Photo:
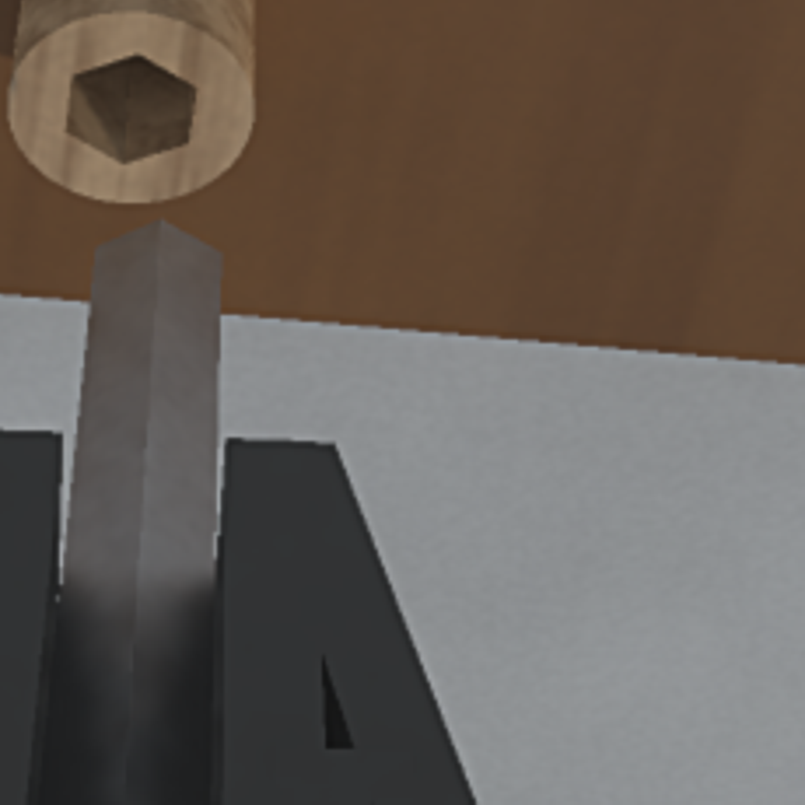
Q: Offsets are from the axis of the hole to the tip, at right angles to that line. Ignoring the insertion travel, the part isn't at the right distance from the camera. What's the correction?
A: Bring it closer to the camera.
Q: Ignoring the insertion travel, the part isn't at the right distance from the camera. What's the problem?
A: It's too far from the camera.
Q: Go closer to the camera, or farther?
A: Closer.
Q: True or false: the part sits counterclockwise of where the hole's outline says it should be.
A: True.
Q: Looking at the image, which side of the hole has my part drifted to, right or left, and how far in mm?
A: Right, 1.7 mm
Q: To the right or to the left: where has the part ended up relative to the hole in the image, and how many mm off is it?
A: To the right, 1.7 mm
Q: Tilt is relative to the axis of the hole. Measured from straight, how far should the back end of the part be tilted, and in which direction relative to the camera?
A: 8°, away from the camera
